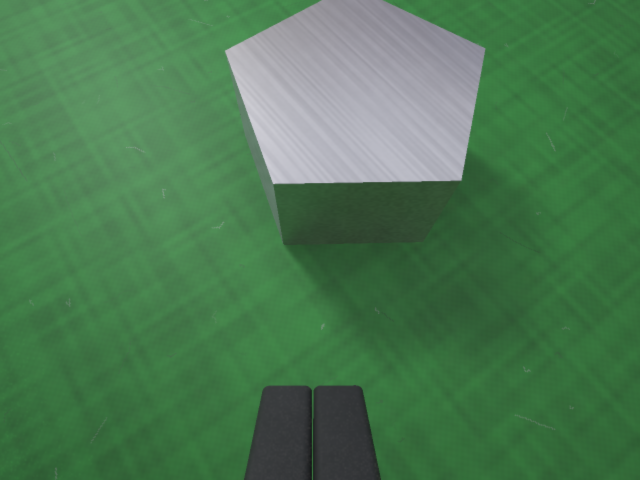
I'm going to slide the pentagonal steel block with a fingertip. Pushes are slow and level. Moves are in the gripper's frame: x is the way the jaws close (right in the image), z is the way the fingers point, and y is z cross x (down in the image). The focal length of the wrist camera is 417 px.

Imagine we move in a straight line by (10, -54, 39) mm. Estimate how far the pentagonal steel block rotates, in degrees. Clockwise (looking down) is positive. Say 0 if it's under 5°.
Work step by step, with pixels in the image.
The push goes from (312, 442) to (356, 129).
In the image, it goes mostly up.
The center of mass is at (352, 127). Projected to the push's height, it's at (357, 96).
The push's line passes through the center of mass.
Pushing up, through the center of mass, slides it with almost no turn.
Answer: 0
